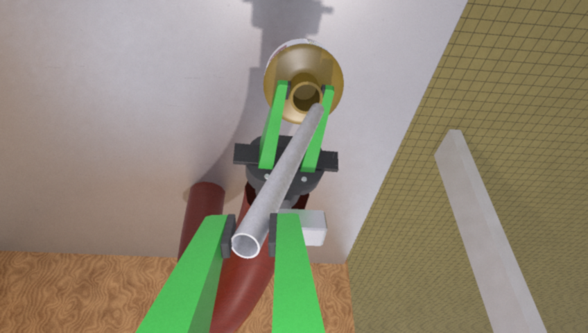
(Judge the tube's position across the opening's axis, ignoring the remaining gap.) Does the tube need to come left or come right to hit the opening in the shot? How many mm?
Left, 4.6 mm
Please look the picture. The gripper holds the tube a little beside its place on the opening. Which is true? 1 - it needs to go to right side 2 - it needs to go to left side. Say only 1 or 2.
2
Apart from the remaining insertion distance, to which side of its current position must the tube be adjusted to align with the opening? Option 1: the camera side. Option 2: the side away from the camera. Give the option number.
1
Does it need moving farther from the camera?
No.
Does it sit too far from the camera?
Yes.
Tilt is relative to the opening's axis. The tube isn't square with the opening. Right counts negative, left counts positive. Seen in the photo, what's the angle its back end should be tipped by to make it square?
-13°
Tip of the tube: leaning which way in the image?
Right
